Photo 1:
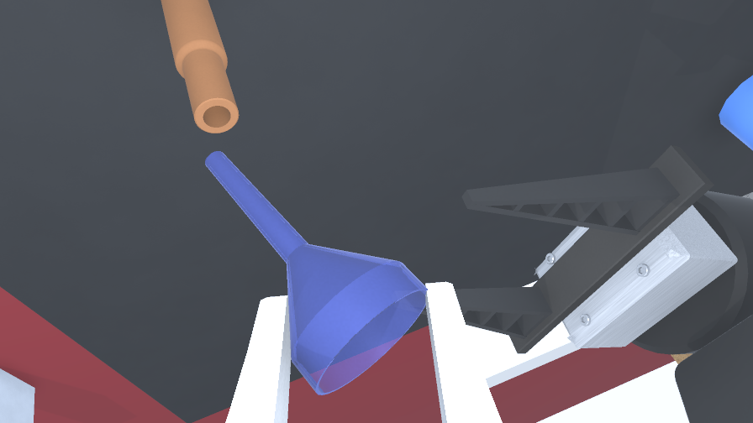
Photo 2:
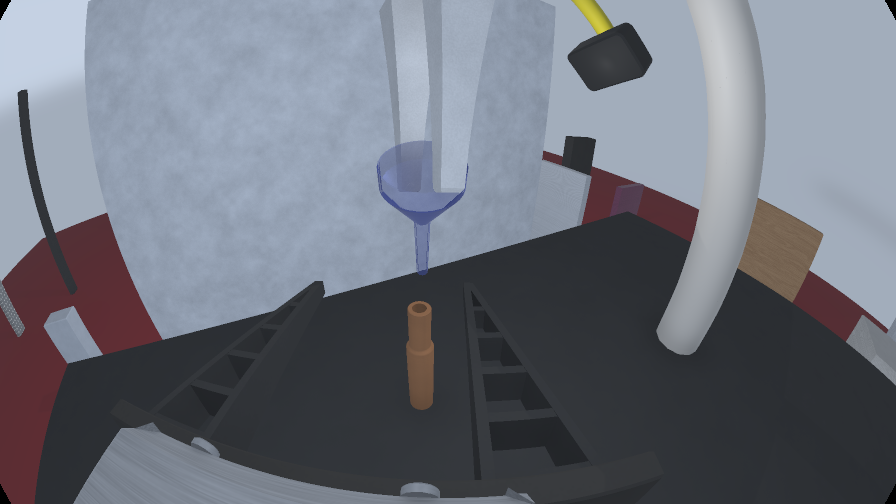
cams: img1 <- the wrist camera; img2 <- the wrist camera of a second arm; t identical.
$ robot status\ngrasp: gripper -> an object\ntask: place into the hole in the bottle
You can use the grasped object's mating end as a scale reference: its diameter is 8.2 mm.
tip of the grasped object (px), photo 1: (214, 159)
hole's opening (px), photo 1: (217, 116)
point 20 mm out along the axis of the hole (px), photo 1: (227, 154)
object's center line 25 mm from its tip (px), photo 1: (260, 211)
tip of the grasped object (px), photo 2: (422, 270)
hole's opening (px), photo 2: (419, 308)
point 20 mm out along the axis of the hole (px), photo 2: (419, 282)
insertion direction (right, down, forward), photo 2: [-0.04, 0.87, 0.49]
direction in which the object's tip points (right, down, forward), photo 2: [-0.06, 0.62, 0.78]
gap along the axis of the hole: 24.8 mm
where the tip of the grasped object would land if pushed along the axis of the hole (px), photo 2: (422, 303)
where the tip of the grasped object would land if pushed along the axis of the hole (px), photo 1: (202, 111)
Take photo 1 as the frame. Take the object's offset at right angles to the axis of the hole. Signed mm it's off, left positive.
4.3 mm
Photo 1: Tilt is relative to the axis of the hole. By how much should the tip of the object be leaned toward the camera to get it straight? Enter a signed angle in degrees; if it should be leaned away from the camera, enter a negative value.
-7°
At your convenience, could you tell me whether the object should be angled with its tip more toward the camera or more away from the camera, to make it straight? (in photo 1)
Away
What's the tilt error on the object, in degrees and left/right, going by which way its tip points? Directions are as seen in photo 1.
21° left
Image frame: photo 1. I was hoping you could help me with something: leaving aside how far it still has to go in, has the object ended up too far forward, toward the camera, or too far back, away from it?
forward
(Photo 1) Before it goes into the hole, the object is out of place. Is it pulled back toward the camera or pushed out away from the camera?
Pulled back
